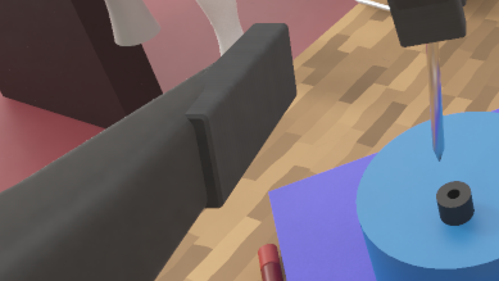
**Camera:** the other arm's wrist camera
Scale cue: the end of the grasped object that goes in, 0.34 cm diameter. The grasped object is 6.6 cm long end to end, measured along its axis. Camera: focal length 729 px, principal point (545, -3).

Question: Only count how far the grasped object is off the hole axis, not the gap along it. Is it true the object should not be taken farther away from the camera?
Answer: Yes

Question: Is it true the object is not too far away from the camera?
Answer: No

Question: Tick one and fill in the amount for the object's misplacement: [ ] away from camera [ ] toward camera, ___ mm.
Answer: Away from camera, 2.4 mm

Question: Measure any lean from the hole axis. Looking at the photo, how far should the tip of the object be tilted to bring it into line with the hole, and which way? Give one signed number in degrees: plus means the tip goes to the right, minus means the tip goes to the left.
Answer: 5°

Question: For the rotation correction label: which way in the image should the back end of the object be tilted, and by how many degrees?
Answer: Left, 5°

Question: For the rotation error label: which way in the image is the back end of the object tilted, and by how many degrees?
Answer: Right, 5°

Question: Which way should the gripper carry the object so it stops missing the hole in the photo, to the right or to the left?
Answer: It should carry it to the right.
